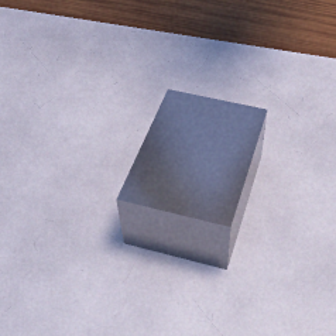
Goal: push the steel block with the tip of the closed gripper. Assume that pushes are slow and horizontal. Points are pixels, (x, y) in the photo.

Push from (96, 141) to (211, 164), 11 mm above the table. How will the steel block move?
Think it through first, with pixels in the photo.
In the photo, it goes mostly right.
The center of mass is at (196, 175). Projected to the push's height, it's at (196, 185).
The push's line passes above the center of mass.
Pushing right, above the center of mass, turns it clockwise.
Answer: It slides, and turns clockwise by about 20° (seen from above).
